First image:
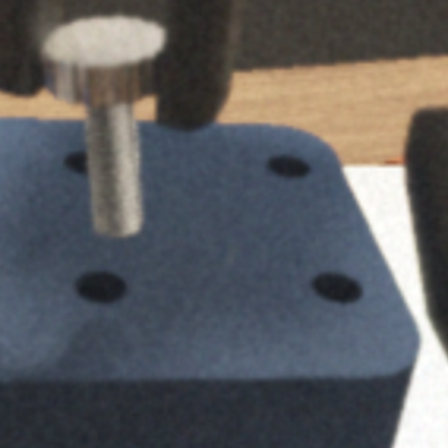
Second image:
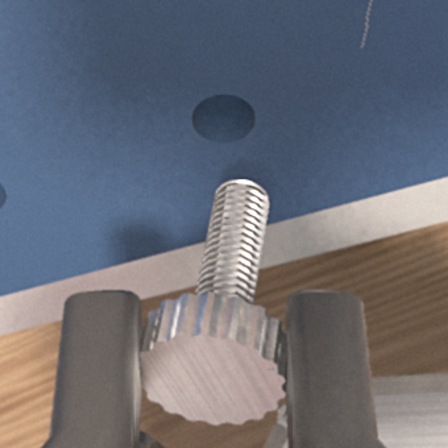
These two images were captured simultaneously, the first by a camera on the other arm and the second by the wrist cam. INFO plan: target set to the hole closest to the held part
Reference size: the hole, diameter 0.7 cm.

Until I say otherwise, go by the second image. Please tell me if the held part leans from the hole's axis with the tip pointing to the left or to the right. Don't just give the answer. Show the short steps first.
Tip at (242, 197)
20 mm back along its center line: (216, 346)
If it were straight, that would be at (245, 348)
The difference has a component of 29.3 px to the left
At about 10.44 px/mm, that's 29.3 / 10.44 = 2.8 mm
Its rear end leans asin(2.8 / 20) = 8° that way, so its tip points to the right
Answer: right
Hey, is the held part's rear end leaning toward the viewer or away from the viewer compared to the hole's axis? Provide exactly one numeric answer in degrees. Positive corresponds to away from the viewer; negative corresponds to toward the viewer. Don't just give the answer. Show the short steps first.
Tip at (242, 197)
20 mm back along its center line: (216, 346)
If it were straight, that would be at (245, 348)
The difference has a component of 0.8 px toward the viewer
At about 6.3 px/mm, that's 0.8 / 6.3 = 0.1 mm
Its rear end leans asin(0.1 / 20) = 0° that way
Answer: 0
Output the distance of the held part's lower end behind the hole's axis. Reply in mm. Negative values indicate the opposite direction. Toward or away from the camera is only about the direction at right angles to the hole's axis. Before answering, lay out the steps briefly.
The second image: tip at (242, 197), hole at (223, 119)
The first image: tip at (118, 225), hole at (101, 287)
Let g be the gap along the axis, d the offset away from the second image's camera, and s the offset to the right in the second image
s ≈ 1.9 mm
In the second image it looks 8.1 mm out along the axis: 0.66 g + 0.75 d - 0.01 s = 8.1
In the first image it looks 7.6 mm out along the axis: 0.8 g - 0.58 d - 0.14 s = 7.6
Solving: g = 10.8 mm, d = 1.3 mm
Answer: 1.3
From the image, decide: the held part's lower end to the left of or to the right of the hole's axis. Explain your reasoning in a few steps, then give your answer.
Tip at (242, 197), hole at (223, 119)
Gap along the axis ≈ 10.7 mm
Pushed straight in, it lands at (240, 128)
Its miss has a component of 17.0 px to the right
Scale that way ≈ 9.02 px/mm
Offset = 17.0 / 9.02 = 1.9 mm
Answer: right
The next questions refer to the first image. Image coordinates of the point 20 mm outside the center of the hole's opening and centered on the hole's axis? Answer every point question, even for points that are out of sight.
(111, 152)
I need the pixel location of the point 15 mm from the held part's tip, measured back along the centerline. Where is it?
(110, 115)
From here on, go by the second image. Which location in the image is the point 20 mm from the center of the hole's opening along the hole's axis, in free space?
(224, 255)
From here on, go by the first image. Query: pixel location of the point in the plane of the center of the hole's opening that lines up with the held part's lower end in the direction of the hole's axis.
(112, 296)
